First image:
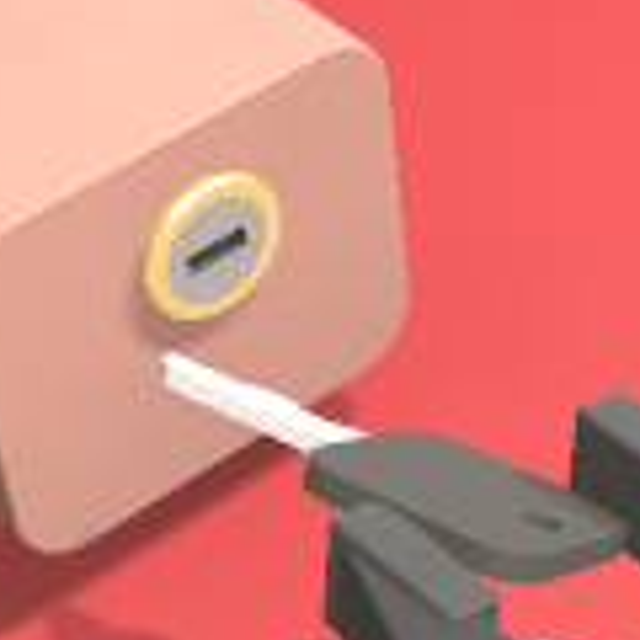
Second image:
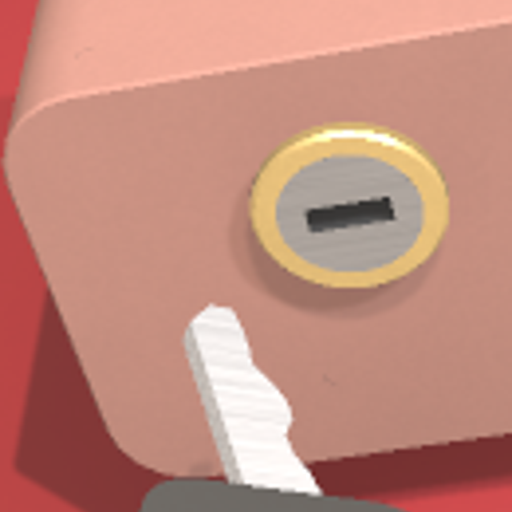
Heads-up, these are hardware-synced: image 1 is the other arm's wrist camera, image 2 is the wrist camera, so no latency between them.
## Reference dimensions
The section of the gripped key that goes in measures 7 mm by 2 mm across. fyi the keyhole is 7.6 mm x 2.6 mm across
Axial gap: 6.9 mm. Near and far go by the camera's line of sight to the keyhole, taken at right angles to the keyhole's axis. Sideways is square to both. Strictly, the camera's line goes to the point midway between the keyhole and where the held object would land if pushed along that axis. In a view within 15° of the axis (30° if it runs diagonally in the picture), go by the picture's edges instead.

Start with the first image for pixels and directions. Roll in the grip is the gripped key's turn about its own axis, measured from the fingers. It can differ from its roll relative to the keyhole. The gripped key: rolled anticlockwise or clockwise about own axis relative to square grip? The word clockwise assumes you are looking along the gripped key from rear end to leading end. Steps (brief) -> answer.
Across its leading end, its midline runs from (161, 371) to (166, 354)
Square in the fingers, that would run from (163, 370) to (164, 354)
So it's rolled about 23° clockwise
Final answer: clockwise
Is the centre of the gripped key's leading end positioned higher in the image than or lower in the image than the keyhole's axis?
lower
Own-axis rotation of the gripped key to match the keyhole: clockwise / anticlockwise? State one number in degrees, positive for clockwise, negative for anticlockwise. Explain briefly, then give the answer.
Across its leading end, its midline runs from (161, 371) to (166, 354)
Matched to the keyhole, that would run from (165, 369) to (162, 356)
So it's rolled about 35° clockwise
Final answer: -35
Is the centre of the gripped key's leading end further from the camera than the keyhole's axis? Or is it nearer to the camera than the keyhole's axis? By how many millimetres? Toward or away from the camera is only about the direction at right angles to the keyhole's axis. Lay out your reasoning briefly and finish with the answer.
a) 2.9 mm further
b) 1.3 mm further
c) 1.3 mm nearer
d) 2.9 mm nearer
The first image: leading end at (163, 362), keyhole at (217, 250)
The second image: leading end at (216, 316), keyhole at (349, 215)
Let g be the gap along the axis, d the offset away from the first image's camera, and s the offset downward in the first image
s ≈ 12.5 mm
In the first image it looks 2.9 mm out along the axis: 0.76 g + 0.65 d - 0.02 s = 2.9
In the second image it looks -11.4 mm across the axis (right is positive): 0.65 d - 0.76 s = -11.4
Solving: g = 6.6 mm, d = -2.9 mm
Final answer: d
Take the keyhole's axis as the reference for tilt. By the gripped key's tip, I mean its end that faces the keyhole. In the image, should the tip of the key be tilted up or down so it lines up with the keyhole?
up
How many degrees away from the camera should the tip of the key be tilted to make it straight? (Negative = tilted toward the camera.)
8°
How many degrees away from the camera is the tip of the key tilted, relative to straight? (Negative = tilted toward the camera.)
-8°
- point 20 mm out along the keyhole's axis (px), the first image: (334, 344)
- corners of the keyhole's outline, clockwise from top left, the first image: (186, 258), (244, 224), (247, 243), (189, 277)
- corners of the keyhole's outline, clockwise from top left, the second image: (303, 210), (389, 196), (395, 219), (310, 233)
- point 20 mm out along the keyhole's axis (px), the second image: (348, 369)
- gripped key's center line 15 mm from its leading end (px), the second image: (255, 427)
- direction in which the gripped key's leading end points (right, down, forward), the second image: [-0.27, -0.62, 0.74]
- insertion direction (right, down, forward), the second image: [0.00, -0.67, 0.74]
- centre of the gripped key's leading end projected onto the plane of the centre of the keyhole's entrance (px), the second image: (221, 265)
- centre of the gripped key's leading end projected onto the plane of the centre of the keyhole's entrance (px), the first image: (125, 330)
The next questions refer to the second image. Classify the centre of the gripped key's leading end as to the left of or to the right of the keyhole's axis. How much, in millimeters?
11.1 mm left
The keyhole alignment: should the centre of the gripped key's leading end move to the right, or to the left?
right
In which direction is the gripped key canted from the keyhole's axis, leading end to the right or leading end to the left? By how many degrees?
15 degrees left
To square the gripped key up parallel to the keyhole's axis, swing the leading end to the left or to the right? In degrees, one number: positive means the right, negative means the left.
15
